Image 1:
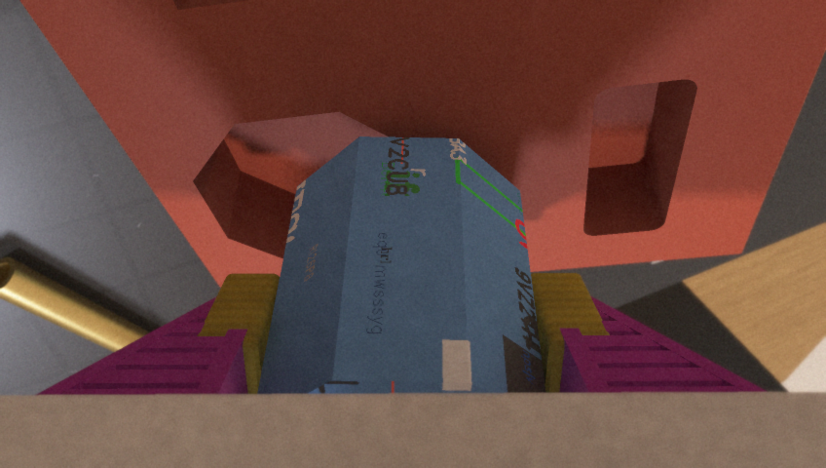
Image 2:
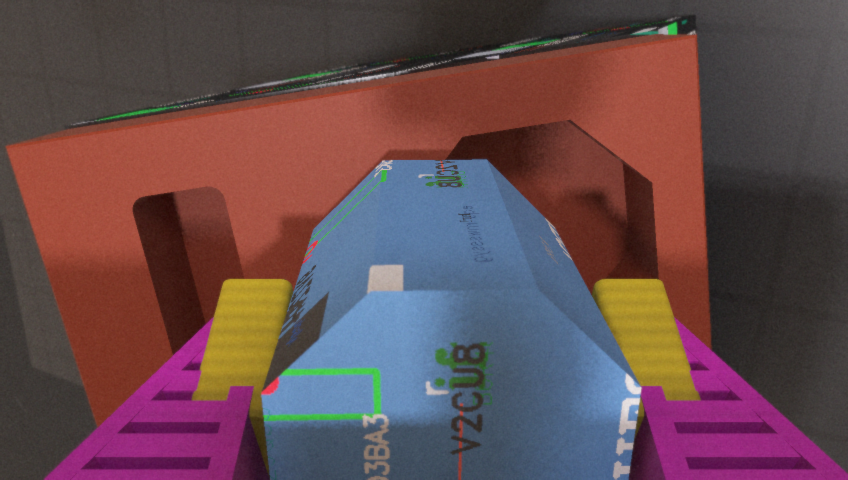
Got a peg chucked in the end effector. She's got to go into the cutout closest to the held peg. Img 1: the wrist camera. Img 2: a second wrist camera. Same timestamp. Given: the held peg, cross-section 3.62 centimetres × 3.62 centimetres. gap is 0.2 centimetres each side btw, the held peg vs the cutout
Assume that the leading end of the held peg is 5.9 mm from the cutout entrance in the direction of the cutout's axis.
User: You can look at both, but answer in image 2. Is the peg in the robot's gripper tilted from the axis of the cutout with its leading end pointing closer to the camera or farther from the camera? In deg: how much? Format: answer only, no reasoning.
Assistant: 6.3° closer
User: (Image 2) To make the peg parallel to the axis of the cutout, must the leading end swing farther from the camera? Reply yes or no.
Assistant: Yes
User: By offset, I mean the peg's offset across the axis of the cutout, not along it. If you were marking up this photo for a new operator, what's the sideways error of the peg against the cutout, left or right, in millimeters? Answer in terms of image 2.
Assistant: Left, 15.6 mm
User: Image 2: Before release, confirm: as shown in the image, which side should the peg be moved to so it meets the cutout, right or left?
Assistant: Right
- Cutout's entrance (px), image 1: (319, 200)
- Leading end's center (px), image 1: (408, 220)
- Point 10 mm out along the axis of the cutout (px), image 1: (315, 246)
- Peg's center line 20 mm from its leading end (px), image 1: (405, 316)
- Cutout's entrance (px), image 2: (530, 251)
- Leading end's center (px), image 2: (434, 273)
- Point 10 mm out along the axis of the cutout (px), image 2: (540, 271)
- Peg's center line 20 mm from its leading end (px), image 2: (440, 340)
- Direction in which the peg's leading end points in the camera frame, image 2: [-0.03, -0.38, 0.92]
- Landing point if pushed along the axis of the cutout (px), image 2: (433, 261)
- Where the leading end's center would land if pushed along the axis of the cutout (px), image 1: (408, 194)
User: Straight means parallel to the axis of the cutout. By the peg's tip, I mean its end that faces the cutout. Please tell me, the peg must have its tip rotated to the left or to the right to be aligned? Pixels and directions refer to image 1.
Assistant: To the left.
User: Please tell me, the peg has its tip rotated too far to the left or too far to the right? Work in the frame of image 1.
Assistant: Too far to the right.
